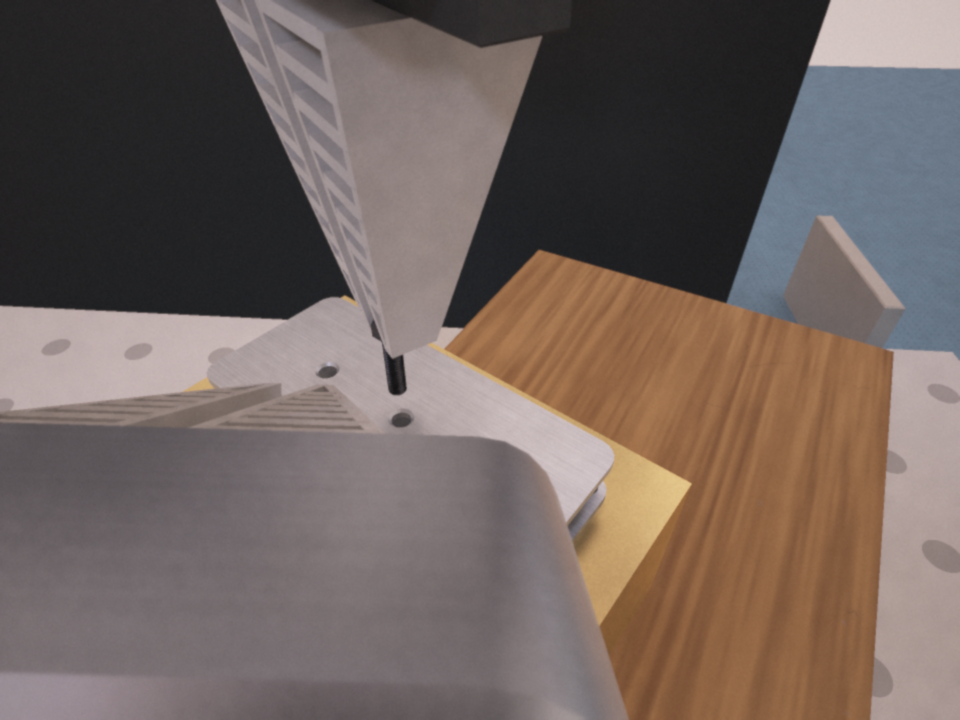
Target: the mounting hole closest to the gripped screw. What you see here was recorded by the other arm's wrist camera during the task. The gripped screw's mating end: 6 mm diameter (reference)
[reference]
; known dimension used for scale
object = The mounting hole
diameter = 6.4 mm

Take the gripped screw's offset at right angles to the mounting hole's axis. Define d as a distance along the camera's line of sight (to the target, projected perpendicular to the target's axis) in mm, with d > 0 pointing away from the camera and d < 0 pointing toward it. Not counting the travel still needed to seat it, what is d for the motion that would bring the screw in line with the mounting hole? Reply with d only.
-5.9
